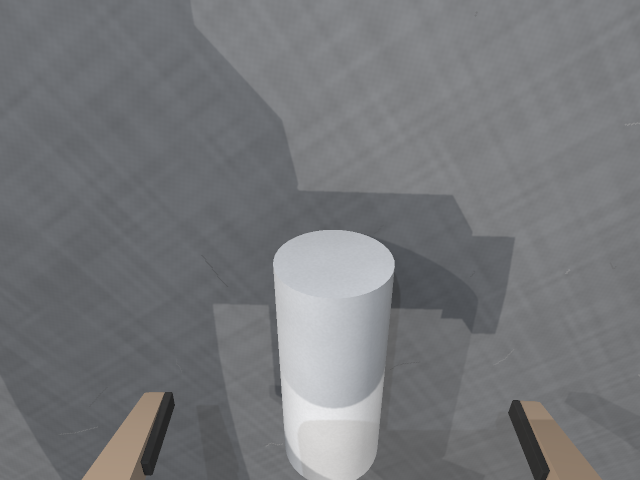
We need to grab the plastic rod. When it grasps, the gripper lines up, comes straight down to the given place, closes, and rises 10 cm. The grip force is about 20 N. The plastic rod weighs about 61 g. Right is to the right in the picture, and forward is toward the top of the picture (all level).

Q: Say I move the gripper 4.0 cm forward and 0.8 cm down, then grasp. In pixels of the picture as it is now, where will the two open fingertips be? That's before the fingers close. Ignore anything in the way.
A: (159, 276) and (531, 286)

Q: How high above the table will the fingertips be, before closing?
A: 1.9 cm

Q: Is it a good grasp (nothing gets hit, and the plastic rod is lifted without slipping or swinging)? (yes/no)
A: yes

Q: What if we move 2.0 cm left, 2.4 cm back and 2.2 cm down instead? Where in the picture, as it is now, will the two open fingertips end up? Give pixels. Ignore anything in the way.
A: (147, 393) and (423, 399)

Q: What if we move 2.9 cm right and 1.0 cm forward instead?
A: (267, 375) and (614, 384)

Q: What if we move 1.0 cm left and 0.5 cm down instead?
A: (144, 385) and (471, 393)

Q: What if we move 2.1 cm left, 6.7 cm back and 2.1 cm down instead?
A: (162, 466) and (408, 471)

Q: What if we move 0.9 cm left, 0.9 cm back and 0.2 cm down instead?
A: (152, 410) and (474, 418)
